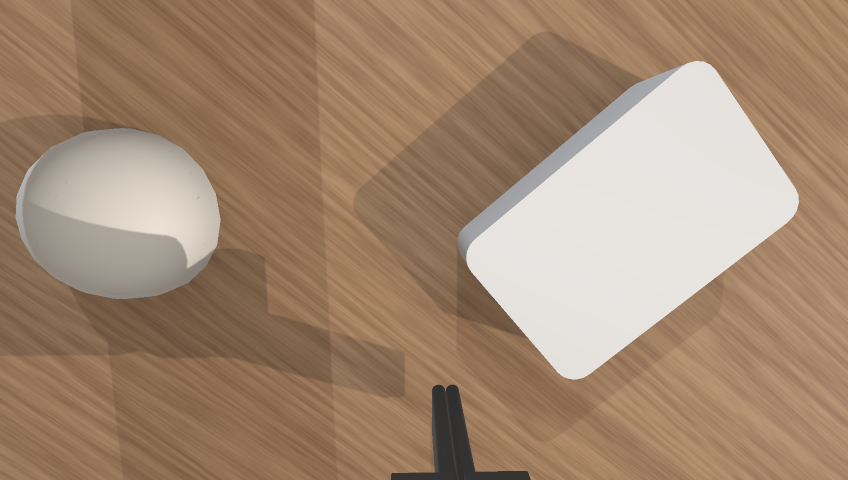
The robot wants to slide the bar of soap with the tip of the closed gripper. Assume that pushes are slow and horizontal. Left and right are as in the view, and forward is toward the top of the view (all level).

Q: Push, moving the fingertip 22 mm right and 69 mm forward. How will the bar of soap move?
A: It slides, and turns clockwise by about 30° (seen from above).

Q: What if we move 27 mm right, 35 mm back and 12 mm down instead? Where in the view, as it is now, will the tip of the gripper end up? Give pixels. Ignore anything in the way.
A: (513, 473)

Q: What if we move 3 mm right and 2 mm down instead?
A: (452, 406)

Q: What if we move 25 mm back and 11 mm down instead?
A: (442, 454)

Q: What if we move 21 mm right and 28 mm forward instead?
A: (511, 331)
